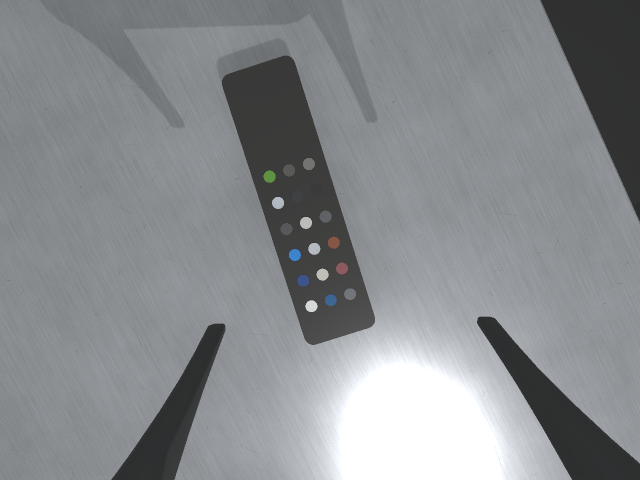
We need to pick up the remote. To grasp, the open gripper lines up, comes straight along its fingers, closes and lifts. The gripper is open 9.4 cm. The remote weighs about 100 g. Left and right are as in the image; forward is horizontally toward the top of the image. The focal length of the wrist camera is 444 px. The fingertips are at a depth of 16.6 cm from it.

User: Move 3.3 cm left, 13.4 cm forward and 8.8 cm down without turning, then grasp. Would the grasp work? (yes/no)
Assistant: no
